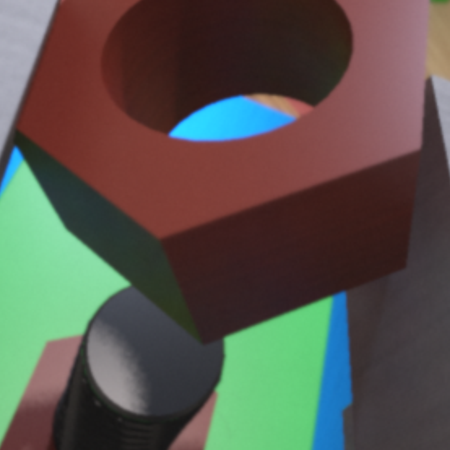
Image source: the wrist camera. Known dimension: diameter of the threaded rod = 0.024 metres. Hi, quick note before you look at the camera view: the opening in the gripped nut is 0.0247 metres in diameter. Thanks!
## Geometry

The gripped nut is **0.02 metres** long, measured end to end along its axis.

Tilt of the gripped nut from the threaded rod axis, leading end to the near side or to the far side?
Far side
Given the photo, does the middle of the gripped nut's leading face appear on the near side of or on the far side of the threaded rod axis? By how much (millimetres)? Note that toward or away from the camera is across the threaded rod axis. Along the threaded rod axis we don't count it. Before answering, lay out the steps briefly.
Leading end at (251, 169), threaded rod at (157, 345)
Gap along the axis ≈ 44.3 mm
Pushed straight on, it lands at (169, 319)
Its miss has a component of 28.7 px to the far side
Scale that way ≈ 5.92 px/mm
Offset = 28.7 / 5.92 = 4.8 mm
So: Far side, 4.8 mm
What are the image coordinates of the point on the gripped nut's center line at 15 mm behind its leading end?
(234, 81)
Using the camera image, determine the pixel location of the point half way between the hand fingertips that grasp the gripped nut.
(233, 74)
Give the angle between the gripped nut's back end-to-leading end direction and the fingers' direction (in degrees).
90 degrees
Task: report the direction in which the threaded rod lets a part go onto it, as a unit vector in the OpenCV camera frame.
[-0.37, 0.62, 0.69]
